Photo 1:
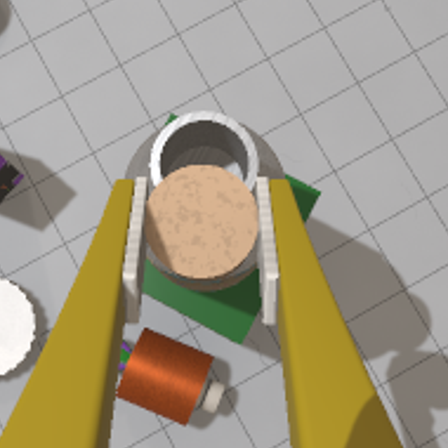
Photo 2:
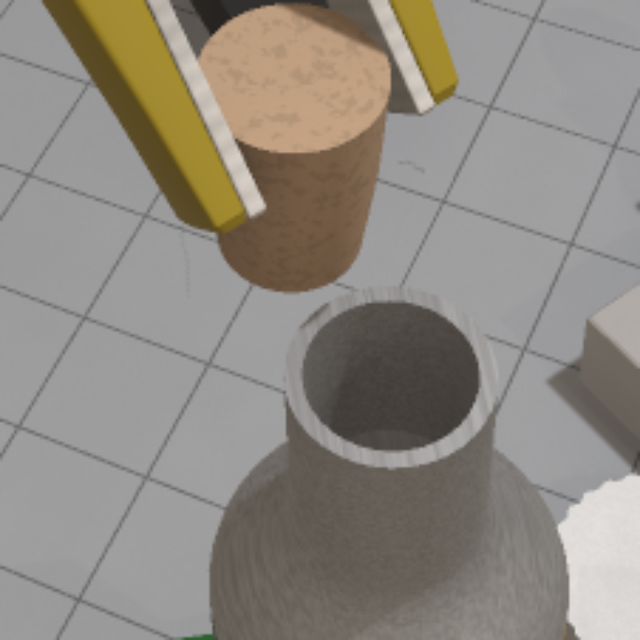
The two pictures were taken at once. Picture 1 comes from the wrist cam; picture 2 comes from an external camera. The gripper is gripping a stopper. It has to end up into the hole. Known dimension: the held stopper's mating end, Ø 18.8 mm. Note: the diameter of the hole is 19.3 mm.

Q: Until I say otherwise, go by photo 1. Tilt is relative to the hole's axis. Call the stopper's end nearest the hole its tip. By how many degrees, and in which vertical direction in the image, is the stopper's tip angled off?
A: 1.9° down
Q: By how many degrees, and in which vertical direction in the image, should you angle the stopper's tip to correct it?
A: 1.9° up
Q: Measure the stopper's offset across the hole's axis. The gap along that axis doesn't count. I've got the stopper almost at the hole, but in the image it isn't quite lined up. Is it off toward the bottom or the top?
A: bottom
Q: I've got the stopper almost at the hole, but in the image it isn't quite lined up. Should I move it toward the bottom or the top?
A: top
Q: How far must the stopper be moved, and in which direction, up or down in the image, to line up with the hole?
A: 17.6 mm up
